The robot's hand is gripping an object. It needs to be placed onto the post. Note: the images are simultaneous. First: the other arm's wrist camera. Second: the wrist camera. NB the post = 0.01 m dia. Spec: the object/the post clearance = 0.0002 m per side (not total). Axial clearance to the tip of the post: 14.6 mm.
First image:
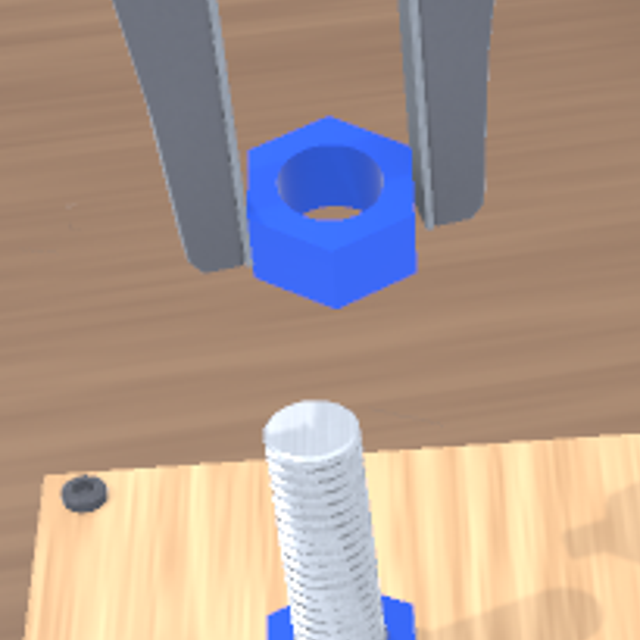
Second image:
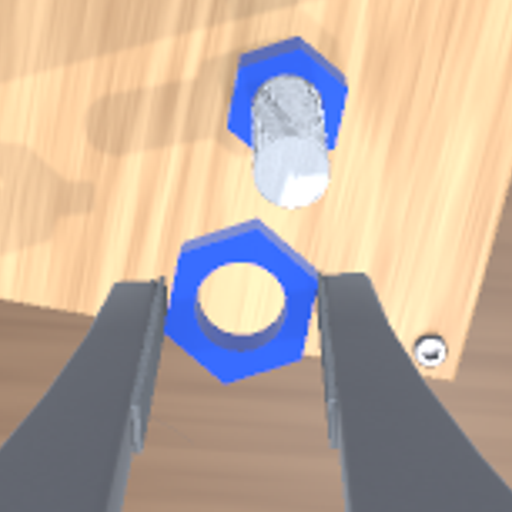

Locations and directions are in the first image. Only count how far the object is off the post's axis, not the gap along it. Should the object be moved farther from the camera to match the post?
No
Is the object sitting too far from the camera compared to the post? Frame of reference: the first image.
Yes
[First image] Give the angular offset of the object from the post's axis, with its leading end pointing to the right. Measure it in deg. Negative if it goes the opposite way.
-2
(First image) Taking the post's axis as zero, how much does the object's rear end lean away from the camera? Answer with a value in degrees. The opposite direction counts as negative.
-12
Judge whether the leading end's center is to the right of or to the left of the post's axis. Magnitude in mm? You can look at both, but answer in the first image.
right, 5 mm
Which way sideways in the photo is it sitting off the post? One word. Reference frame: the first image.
right
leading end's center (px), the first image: (335, 243)
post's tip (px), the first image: (311, 428)
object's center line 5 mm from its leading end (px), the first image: (332, 207)
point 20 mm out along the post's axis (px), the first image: (288, 265)
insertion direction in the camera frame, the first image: [0.01, 0.72, 0.70]
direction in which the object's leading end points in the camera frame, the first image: [-0.06, 0.57, 0.82]
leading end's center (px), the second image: (242, 292)
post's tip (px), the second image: (291, 173)
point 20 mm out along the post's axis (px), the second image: (294, 230)
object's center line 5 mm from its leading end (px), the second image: (241, 301)
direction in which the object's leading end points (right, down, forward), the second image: [0.04, -0.20, 0.98]
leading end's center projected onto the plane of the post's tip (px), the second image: (243, 247)
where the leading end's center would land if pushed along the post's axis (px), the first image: (349, 359)
